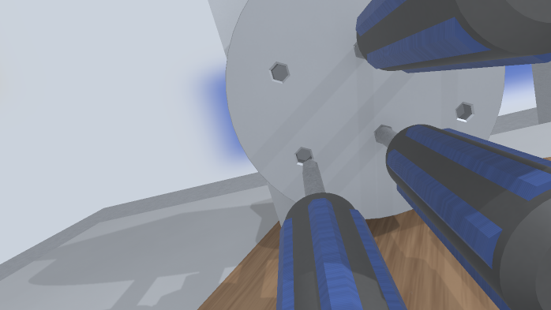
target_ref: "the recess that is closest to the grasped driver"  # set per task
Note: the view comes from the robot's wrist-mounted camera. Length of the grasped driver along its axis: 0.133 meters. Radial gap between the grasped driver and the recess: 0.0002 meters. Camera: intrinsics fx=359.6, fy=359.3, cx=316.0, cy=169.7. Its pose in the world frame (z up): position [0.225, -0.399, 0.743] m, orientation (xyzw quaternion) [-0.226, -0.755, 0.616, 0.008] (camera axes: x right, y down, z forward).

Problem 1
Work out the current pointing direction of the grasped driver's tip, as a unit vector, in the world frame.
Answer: [-0.31, -0.95, 0.07]

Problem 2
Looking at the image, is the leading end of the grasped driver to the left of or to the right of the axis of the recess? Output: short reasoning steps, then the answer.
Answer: Tip at (309, 166), recess at (303, 156)
Gap along the axis ≈ 8.5 mm
Pushed straight in, it lands at (309, 162)
Its miss has a component of 5.6 px to the right
Scale that way ≈ 2.14 px/mm
Offset = 5.6 / 2.14 = 2.6 mm
Answer: right

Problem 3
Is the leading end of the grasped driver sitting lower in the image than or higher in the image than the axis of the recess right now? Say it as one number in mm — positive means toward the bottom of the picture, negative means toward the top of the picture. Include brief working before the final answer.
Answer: Tip at (309, 166), recess at (303, 156)
Gap along the axis ≈ 8.5 mm
Pushed straight in, it lands at (309, 162)
Its miss has a component of 5.5 px toward the bottom of the picture
Scale that way ≈ 2.09 px/mm
Offset = 5.5 / 2.09 = 2.6 mm
Answer: 2.6

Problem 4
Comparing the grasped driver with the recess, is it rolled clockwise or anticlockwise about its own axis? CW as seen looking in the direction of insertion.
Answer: clockwise

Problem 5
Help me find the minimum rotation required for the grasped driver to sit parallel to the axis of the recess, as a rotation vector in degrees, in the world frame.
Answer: [4, -1, -1]

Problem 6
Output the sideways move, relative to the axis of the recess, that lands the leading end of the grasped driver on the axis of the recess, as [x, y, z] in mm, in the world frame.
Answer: [1.7, -0.6, 3.2]

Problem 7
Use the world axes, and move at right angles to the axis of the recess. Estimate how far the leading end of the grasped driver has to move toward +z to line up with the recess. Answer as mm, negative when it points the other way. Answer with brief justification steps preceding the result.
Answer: Move to the right ≈ -2.6 mm, along [-0.91, 0.32, -0.27]
Move toward the bottom of the picture ≈ -2.6 mm, along [0.25, -0.09, -0.96]
z: -2.6 × -0.27 + -2.6 × -0.96 = 3.2 mm
Answer: 3.2

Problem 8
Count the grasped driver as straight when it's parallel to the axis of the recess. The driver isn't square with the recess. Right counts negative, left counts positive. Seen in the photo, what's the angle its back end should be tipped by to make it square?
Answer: 2°

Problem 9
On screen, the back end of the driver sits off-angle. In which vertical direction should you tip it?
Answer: Up

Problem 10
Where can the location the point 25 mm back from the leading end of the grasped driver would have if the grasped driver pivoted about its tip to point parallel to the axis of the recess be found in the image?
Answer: (311, 181)

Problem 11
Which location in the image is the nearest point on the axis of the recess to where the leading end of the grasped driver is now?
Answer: (303, 160)
